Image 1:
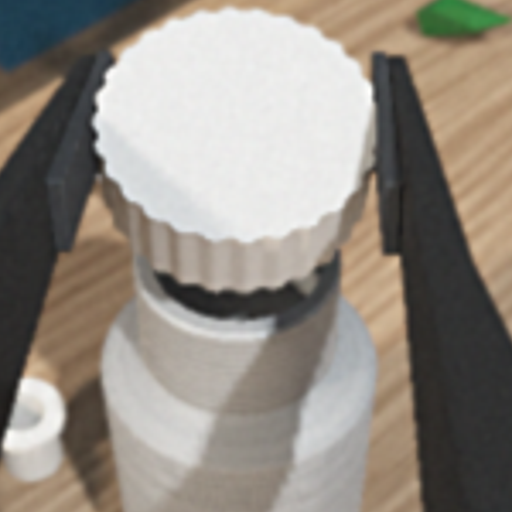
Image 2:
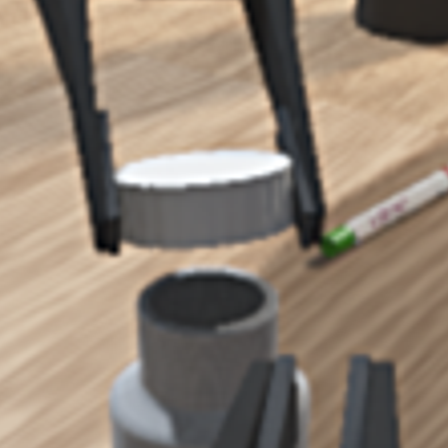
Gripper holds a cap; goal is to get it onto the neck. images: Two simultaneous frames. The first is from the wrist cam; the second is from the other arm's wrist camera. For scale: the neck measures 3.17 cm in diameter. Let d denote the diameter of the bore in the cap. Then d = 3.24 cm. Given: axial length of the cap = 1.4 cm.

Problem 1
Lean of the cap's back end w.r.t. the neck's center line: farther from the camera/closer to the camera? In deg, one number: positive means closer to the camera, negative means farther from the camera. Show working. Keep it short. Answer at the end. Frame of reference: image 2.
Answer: If it were straight, the cap would be seen about 64° from end-on
It's seen about 78° from end-on
Its back end leans 78 - 64 = 14° farther from the camera, so its bottom points closer to the camera
Answer: -14
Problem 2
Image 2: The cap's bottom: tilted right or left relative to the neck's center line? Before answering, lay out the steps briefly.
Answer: Bottom at (207, 229)
10 mm back along its center line: (202, 183)
If it were straight, that would be at (206, 186)
The difference has a component of 3.1 px left
At about 4.71 px/mm, that's 3.1 / 4.71 = 0.7 mm
Its back end leans asin(0.7 / 10) = 4° that way, so its bottom points right
Answer: Right
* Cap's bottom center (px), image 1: (235, 173)
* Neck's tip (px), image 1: (237, 256)
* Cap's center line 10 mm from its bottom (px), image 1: (236, 132)
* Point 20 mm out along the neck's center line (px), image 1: (236, 158)
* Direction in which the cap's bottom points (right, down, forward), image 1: [-0.08, 0.67, 0.74]
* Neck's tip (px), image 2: (207, 298)
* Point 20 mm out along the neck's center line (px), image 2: (205, 216)
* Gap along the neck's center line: 17.0 mm
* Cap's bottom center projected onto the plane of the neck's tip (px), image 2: (208, 298)
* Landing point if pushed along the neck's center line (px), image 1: (236, 255)
